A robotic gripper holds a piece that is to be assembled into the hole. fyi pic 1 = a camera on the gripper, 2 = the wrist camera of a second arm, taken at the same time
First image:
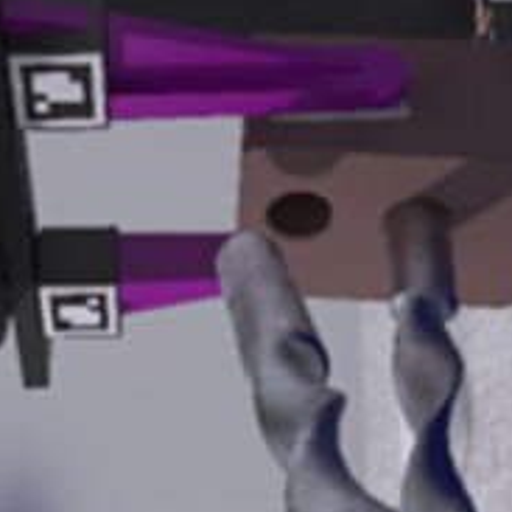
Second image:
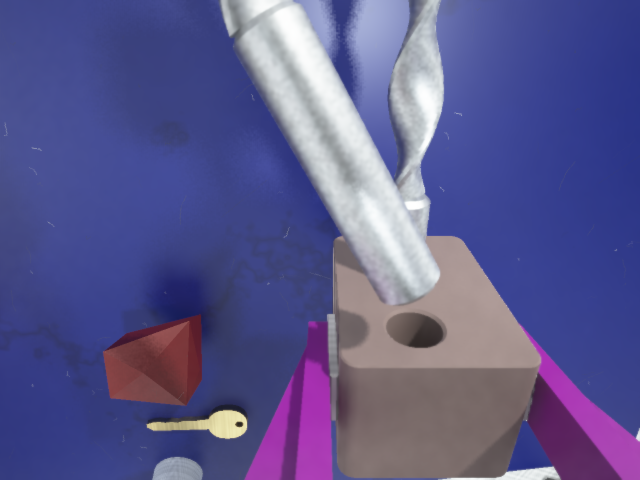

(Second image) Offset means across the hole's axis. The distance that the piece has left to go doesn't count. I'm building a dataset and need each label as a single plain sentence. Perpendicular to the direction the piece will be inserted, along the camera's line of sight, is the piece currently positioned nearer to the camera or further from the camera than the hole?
It is positioned nearer to the camera.
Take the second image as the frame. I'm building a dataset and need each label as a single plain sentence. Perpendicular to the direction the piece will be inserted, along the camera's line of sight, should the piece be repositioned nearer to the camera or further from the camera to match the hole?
It should be repositioned further from the camera.
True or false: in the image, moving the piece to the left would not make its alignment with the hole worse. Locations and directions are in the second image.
False
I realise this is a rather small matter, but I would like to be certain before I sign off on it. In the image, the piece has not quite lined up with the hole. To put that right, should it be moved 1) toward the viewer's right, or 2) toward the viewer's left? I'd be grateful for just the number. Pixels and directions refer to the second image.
1
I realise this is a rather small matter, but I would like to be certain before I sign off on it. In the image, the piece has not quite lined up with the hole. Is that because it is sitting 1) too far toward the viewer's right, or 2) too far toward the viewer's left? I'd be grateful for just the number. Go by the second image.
2
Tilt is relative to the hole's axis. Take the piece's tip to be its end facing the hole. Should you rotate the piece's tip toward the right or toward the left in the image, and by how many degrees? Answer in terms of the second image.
Toward the left, 31°
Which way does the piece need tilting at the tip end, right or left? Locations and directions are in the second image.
Left
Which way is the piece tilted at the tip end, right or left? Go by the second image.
Right
